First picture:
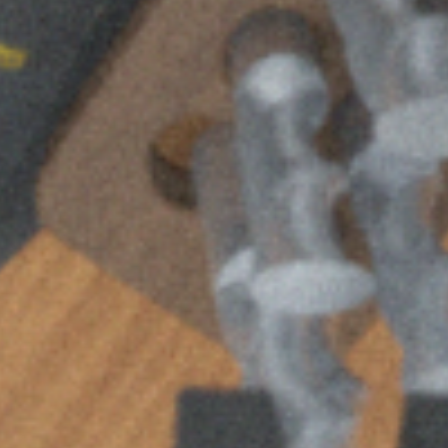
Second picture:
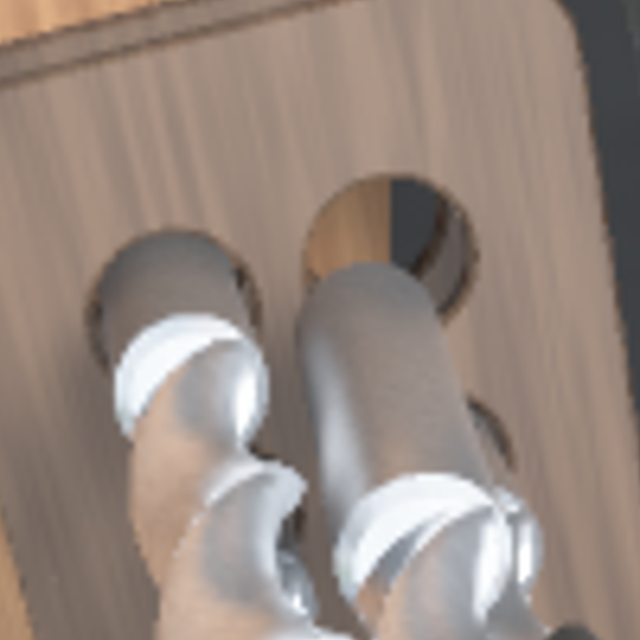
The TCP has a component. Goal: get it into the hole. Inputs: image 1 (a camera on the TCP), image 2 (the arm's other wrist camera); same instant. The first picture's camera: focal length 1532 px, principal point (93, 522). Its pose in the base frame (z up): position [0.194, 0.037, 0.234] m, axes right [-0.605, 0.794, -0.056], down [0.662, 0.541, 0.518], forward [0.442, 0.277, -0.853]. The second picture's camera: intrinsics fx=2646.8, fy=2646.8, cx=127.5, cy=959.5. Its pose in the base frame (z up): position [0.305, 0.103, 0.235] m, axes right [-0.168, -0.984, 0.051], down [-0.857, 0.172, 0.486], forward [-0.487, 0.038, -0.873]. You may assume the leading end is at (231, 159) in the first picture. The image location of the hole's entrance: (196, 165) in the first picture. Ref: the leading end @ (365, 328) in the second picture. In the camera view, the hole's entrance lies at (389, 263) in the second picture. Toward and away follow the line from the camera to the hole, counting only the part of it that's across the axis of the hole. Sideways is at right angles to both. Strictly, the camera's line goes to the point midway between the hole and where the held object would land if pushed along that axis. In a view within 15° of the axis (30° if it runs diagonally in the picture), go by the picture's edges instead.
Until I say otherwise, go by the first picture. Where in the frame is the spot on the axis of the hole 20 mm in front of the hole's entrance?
(196, 215)
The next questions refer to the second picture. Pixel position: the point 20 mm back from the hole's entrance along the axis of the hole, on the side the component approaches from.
(427, 333)
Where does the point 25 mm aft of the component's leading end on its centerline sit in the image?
(394, 440)
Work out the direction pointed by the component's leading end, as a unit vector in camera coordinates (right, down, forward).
[-0.01, -0.52, 0.85]
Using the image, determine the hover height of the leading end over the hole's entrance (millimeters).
2.3
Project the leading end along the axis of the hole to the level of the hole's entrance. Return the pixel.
(361, 320)
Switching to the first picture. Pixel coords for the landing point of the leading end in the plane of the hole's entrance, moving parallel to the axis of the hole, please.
(231, 154)
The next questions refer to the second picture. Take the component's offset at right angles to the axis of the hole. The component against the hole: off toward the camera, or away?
away
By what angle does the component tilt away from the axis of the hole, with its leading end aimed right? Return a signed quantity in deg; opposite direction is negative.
3
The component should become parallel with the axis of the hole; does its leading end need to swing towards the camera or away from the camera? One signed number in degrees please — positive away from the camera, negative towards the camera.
1
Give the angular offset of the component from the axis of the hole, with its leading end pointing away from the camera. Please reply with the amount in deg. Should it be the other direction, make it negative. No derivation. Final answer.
-1
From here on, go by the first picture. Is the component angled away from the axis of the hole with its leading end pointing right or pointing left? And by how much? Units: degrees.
4° left
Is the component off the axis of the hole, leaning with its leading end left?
Yes
